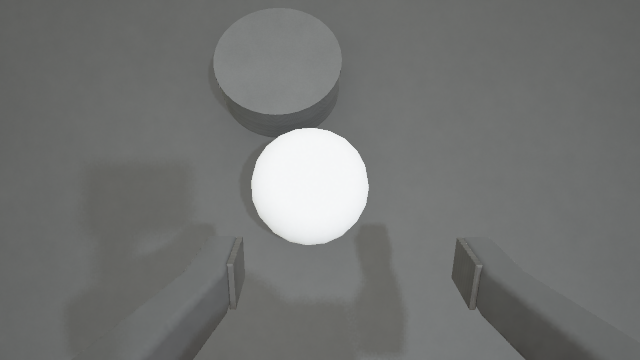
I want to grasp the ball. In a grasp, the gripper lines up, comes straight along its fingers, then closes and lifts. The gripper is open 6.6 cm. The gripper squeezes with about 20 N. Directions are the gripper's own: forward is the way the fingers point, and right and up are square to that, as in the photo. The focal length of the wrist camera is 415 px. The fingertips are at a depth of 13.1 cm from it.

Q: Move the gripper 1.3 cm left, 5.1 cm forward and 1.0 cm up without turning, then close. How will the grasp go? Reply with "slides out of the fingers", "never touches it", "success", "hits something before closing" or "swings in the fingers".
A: success

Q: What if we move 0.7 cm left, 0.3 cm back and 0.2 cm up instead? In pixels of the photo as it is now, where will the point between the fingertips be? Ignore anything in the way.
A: [325, 256]

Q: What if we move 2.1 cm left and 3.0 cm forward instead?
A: [287, 218]

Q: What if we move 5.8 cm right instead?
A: [530, 257]

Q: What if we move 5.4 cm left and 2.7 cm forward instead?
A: [200, 220]

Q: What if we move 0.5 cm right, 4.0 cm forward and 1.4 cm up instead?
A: [356, 174]

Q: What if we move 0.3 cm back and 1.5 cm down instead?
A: [348, 305]

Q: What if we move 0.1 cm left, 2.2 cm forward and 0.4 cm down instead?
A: [341, 237]
